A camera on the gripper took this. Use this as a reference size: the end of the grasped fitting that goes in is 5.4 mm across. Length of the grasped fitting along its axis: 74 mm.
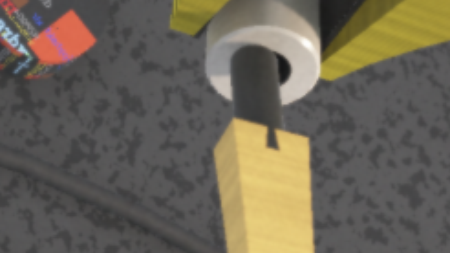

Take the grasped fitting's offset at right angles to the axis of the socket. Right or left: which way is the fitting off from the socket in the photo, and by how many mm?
Left, 1.1 mm
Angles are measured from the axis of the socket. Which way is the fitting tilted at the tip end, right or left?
Left
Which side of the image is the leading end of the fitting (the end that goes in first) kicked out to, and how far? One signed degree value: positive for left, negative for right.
5°
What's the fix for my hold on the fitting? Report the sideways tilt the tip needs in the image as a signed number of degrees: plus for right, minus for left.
5°
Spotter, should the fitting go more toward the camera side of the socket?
No
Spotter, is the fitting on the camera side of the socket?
Yes
